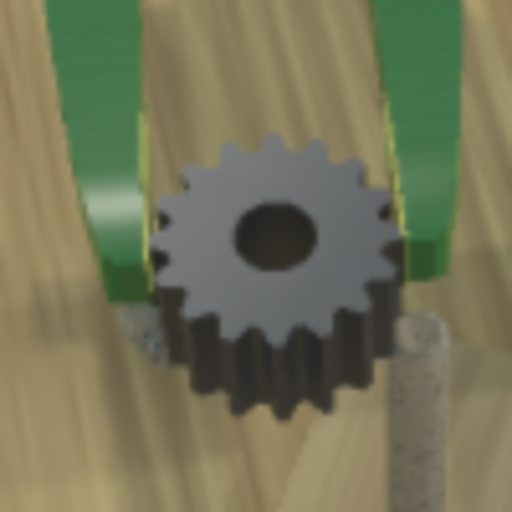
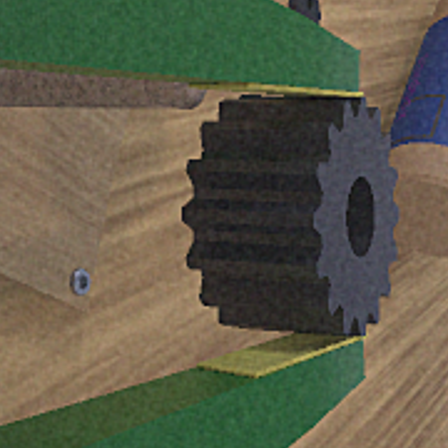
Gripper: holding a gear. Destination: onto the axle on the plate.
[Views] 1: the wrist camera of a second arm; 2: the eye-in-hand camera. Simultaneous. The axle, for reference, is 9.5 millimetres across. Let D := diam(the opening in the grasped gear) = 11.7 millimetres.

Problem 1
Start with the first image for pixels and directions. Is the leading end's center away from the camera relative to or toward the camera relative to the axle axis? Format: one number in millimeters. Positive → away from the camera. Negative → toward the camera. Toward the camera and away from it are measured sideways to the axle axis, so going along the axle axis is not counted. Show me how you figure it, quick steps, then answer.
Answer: The first image: leading end at [280, 317], axle at [417, 332]
The second image: leading end at [239, 212], axle at [197, 77]
Let g be the gap along the axis, d the offset away from the first image's camera, and s the offset to the right in the first image
s ≈ -19.9 mm
In the first image it looks 1.9 mm out along the axis: 0.57 g + 0.82 d + 0.04 s = 1.9
In the second image it looks 6.3 mm out along the axis: 0.82 g - 0.57 d + 0.07 s = 6.3
Solving: g = 7.9 mm, d = -2.2 mm
Final answer: -2.2

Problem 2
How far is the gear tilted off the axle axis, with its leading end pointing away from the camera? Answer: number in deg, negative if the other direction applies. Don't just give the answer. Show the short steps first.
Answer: If it were straight, the gear would be seen about 35° from end-on
It's seen about 32° from end-on
Its rear end leans 35 - 32 = 3° toward the camera, so its leading end points away from the camera
Final answer: 3
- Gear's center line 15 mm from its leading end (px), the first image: [276, 260]
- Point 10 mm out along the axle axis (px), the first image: [417, 292]
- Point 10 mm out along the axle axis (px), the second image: [248, 77]
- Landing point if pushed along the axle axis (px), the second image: [199, 209]
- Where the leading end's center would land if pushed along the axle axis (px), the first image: [282, 348]
